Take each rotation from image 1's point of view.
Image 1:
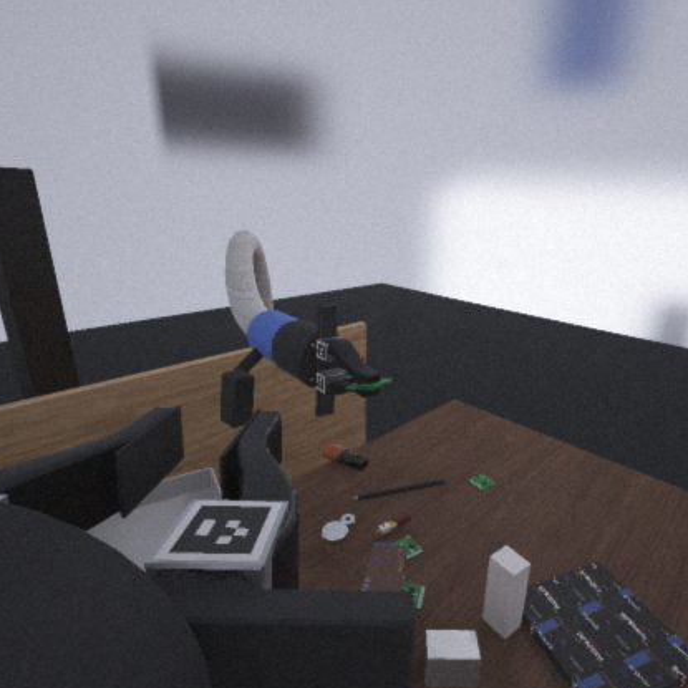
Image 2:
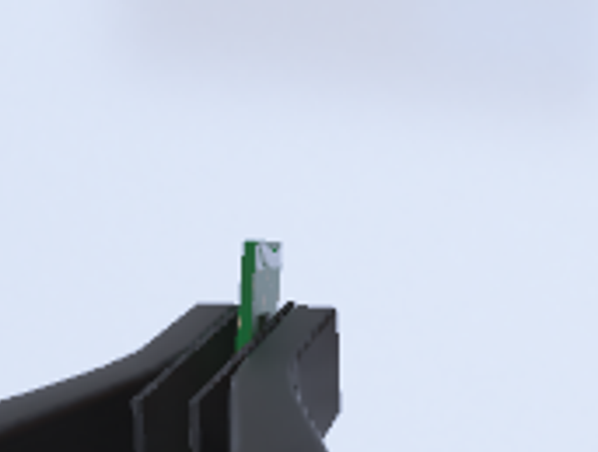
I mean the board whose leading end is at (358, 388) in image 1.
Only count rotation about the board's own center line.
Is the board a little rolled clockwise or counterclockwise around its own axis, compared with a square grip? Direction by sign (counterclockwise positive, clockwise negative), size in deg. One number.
13
